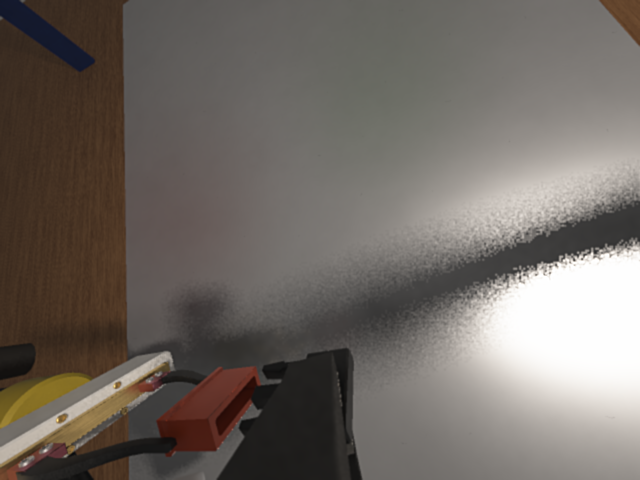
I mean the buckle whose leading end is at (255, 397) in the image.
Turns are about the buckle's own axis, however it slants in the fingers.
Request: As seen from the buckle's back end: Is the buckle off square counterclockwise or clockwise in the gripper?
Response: counterclockwise
